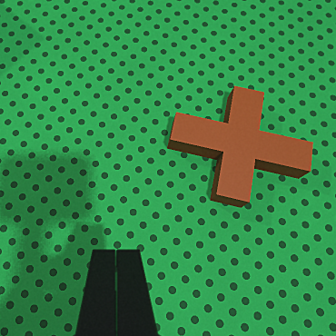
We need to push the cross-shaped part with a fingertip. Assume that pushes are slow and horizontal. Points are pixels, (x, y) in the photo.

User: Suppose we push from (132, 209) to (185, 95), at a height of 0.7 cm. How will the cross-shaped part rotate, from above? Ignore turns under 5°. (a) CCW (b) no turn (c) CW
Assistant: c
